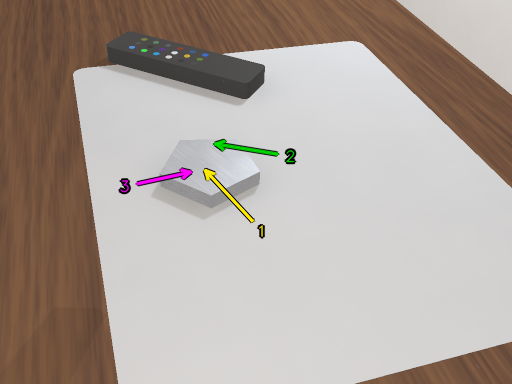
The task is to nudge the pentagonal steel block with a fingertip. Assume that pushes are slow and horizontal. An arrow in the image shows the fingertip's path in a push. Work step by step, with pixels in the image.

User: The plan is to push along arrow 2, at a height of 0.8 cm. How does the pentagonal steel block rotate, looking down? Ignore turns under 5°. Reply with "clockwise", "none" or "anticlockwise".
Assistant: Center of mass: [209, 169]
Path: [276, 153] to [215, 143]
Looking along the push, its line passes 3.6 cm right of the center of mass.
Pushing on the right turns it counterclockwise.
Answer: anticlockwise
